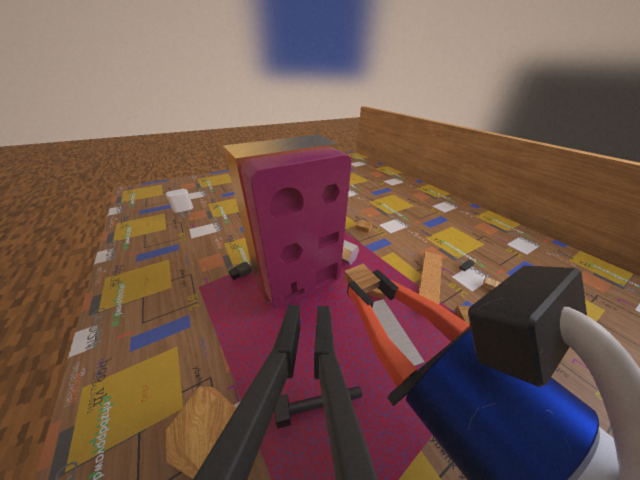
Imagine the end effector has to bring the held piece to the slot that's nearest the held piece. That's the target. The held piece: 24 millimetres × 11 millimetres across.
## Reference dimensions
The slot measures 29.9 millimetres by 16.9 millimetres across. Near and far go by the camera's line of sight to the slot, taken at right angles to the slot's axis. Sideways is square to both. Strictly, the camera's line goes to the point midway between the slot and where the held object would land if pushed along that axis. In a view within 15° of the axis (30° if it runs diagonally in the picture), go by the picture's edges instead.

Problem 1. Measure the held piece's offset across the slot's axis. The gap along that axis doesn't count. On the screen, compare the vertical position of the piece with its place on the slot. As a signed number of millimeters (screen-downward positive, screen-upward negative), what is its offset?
+5 mm

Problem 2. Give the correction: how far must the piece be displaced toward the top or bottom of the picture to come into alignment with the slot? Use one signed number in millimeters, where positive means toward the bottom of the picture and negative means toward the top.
-5 mm

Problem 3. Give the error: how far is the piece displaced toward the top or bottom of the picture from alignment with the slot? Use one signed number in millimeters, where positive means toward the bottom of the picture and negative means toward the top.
+5 mm
